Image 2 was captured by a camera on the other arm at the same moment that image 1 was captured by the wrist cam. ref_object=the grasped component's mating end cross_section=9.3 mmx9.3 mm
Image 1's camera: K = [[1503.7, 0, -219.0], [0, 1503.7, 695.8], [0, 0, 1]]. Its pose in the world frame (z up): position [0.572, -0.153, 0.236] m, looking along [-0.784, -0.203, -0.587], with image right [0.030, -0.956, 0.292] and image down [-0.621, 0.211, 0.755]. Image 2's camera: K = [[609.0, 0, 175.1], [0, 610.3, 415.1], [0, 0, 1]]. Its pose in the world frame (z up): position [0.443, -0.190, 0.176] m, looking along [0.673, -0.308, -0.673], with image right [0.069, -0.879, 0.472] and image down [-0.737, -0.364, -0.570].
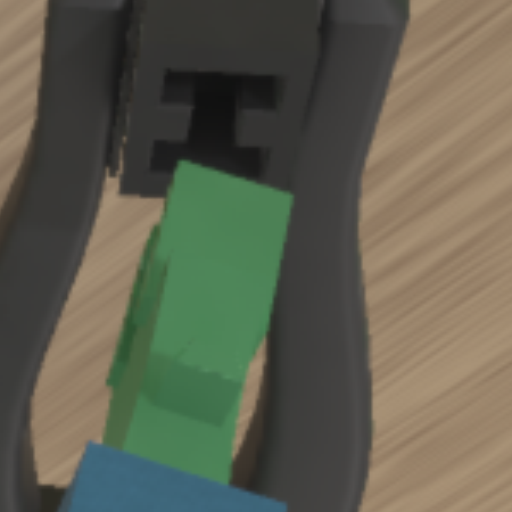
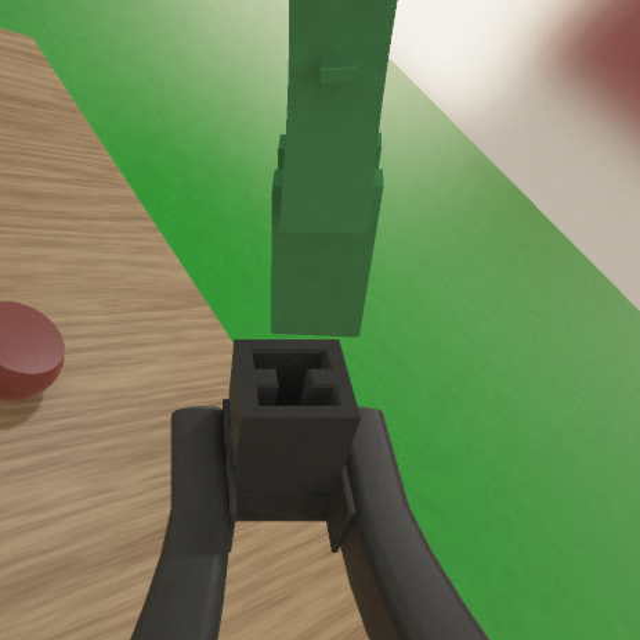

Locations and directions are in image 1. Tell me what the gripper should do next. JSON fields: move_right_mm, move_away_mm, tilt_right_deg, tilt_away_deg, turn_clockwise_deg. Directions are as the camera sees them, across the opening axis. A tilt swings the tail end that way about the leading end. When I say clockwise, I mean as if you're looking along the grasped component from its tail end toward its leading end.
{"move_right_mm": -0.4, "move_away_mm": -1.5, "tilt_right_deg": 7, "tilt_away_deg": -2, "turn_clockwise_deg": -11}
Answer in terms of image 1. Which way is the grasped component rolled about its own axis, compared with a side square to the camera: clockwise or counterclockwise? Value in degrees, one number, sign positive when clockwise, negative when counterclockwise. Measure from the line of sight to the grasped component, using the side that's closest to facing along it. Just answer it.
10
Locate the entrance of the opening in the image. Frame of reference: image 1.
(213, 127)
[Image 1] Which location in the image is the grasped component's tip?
(215, 221)
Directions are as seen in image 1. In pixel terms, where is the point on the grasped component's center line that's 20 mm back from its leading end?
(177, 381)
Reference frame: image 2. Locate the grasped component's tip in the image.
(316, 308)
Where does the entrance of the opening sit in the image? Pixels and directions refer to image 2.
(293, 376)
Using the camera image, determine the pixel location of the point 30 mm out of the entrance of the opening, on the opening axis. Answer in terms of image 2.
(339, 141)
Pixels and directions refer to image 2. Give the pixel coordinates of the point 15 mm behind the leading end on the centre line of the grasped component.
(326, 185)
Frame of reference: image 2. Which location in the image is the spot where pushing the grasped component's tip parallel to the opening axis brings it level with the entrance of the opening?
(300, 383)
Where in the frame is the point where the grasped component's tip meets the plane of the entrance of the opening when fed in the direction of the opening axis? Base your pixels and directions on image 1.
(218, 143)
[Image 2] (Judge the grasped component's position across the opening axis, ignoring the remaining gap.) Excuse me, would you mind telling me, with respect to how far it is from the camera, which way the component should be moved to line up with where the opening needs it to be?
Farther from the camera
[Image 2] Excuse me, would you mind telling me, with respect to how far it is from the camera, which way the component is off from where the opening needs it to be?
Too near the camera
